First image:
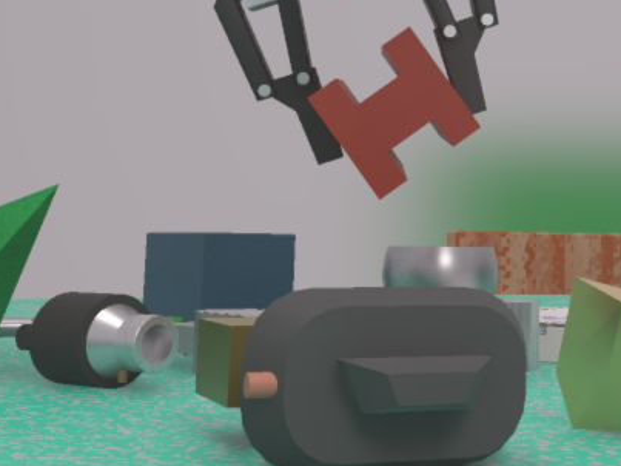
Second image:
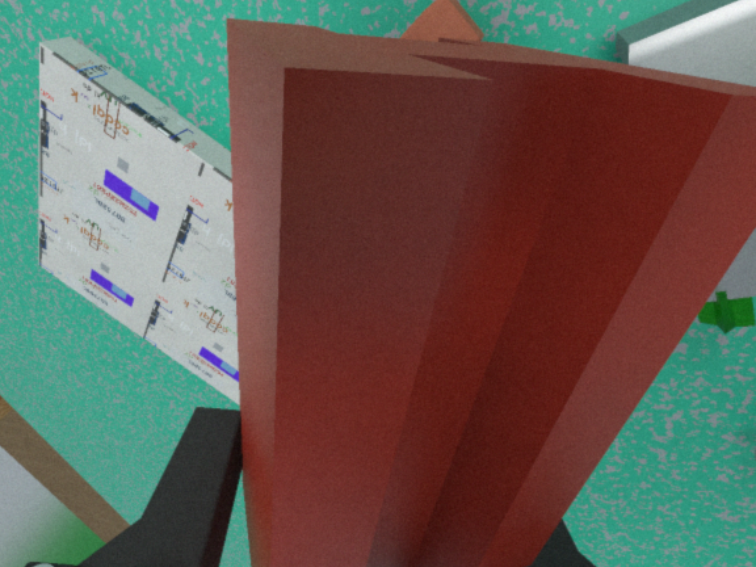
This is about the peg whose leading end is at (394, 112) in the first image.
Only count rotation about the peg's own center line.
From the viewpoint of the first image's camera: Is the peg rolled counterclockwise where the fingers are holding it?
yes

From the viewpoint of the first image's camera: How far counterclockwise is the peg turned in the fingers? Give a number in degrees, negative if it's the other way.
+18
